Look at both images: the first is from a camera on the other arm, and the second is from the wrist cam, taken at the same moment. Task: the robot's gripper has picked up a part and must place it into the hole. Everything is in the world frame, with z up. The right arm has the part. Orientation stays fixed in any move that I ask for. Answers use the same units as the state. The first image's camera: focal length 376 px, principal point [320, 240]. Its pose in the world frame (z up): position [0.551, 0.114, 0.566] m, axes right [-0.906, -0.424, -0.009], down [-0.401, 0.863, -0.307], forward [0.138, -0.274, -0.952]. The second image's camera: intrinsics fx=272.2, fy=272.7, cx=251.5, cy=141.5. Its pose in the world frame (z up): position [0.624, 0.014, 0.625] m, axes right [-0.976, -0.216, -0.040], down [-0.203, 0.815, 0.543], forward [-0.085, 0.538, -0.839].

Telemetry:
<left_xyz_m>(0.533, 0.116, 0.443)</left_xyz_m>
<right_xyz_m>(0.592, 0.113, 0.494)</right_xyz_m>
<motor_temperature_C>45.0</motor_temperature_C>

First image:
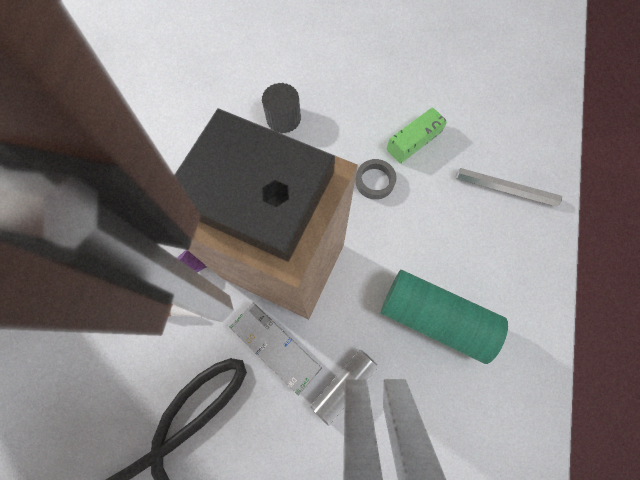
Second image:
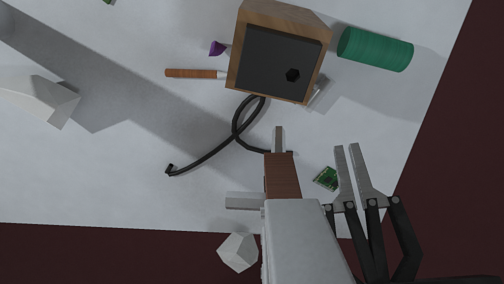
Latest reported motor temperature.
45.0 C
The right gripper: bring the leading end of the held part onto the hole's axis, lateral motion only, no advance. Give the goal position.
(0.594, 0.069, 0.494)
